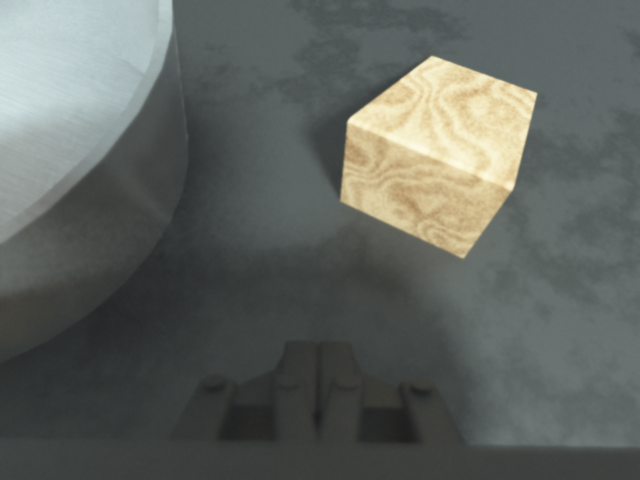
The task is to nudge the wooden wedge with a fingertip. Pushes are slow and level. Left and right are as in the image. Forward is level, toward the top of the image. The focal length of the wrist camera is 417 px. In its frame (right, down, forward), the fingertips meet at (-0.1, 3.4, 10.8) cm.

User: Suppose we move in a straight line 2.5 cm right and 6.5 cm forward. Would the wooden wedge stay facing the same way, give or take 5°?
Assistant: No
